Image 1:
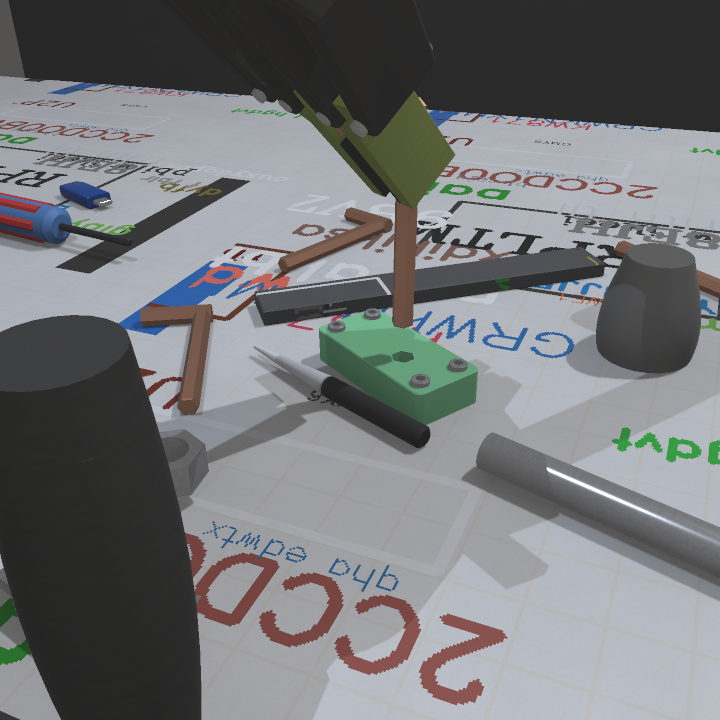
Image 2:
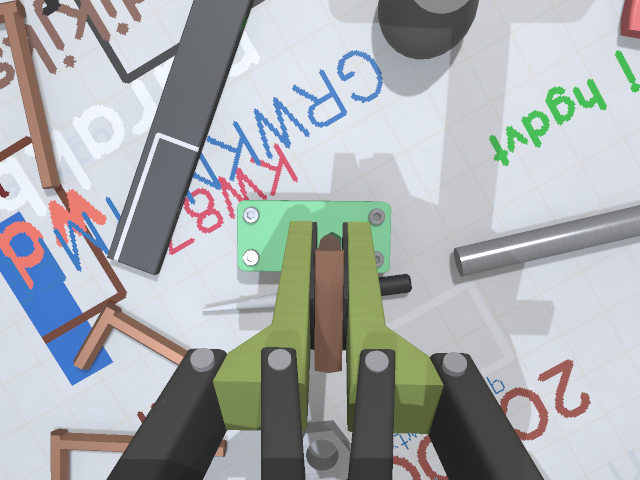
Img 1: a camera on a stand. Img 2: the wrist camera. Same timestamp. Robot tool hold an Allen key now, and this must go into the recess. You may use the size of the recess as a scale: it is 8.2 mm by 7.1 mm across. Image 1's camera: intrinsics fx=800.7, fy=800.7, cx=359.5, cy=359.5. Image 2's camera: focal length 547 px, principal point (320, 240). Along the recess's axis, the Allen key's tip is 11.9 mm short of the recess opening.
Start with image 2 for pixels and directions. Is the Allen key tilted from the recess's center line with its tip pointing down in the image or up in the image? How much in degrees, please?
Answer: Down, 1°
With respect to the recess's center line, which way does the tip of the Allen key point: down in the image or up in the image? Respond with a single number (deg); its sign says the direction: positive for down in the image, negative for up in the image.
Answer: 1
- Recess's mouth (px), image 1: (402, 356)
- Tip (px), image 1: (402, 324)
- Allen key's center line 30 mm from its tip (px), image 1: (405, 238)
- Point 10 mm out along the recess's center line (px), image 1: (403, 330)
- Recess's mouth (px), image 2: (332, 242)
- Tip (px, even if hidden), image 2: (329, 244)
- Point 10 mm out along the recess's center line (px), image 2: (332, 244)
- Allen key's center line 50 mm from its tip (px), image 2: (329, 257)
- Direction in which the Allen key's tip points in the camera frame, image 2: [0.02, -0.07, 1.00]
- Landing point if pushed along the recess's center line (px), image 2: (329, 241)
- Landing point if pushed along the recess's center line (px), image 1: (402, 355)
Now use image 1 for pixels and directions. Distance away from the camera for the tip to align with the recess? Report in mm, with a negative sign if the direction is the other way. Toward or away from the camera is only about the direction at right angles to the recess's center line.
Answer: -1.0
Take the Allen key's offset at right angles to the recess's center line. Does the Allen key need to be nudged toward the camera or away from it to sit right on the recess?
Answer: Toward it
